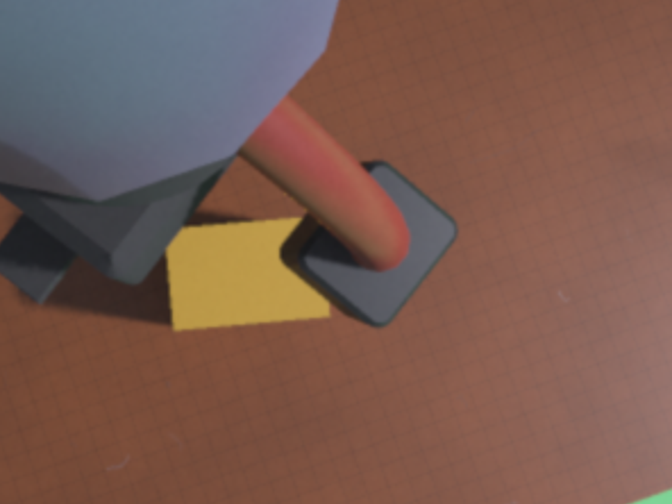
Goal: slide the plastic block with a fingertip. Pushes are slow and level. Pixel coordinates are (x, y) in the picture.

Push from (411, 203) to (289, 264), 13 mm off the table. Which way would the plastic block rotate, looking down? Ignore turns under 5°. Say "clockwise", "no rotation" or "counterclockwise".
no rotation
